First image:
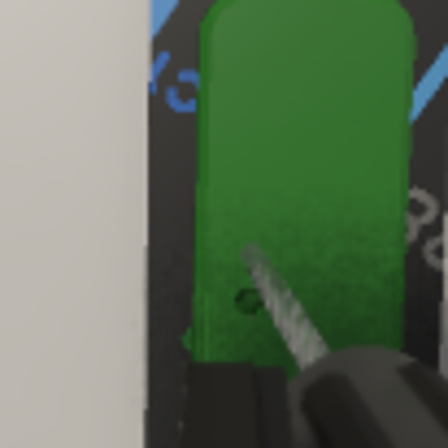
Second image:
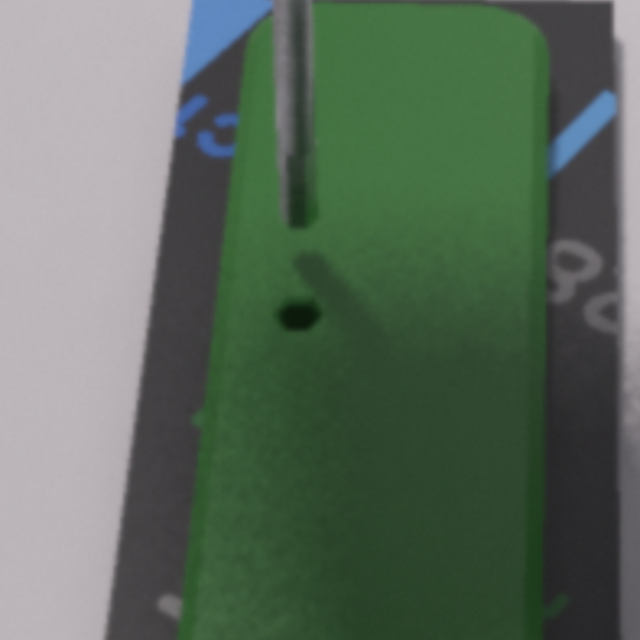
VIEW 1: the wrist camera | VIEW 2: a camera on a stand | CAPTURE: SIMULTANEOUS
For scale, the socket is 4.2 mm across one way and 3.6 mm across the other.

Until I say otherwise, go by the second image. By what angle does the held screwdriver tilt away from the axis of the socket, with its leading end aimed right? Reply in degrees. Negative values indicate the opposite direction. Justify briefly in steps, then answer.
Leading end at [299, 218]
20 mm back along its center line: [294, 63]
If it were straight, that would be at [289, 63]
The difference has a component of 4.7 px right
At about 11.08 px/mm, that's 4.7 / 11.08 = 0.4 mm
Its rear end leans asin(0.4 / 20) = 1° that way, so its leading end points left
Answer: -1
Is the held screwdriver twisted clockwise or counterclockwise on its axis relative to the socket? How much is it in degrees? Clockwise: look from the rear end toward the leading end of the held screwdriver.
Unclear from this view: somewhere between 19° clockwise and 9° counterclockwise. A closer look or another angle would help.
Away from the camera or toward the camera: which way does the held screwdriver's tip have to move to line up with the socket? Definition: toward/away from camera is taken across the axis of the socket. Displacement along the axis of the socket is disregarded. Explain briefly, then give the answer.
The second image: leading end at [299, 218], socket at [298, 314]
The first image: leading end at [251, 254], socket at [249, 302]
Let g be the gap along the axis, d the offset away from the second image's camera, and s the offset to the right in the second image
s ≈ 0.7 mm
In the second image it looks 9.1 mm out along the axis: 0.68 g + 0.73 d = 9.1
In the first image it looks -6.4 mm out along the axis: 0.24 g - 0.93 d + 0.28 s = -6.4
Solving: g = 4.5 mm, d = 8.3 mm
Answer: toward
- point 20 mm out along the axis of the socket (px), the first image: [262, 334]
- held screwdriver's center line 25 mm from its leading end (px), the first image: [273, 290]
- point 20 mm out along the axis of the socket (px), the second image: [288, 162]
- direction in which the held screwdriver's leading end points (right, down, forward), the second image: [-0.06, 0.70, 0.71]
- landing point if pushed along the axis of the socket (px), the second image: [301, 252]
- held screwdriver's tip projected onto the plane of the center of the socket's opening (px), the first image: [248, 248]
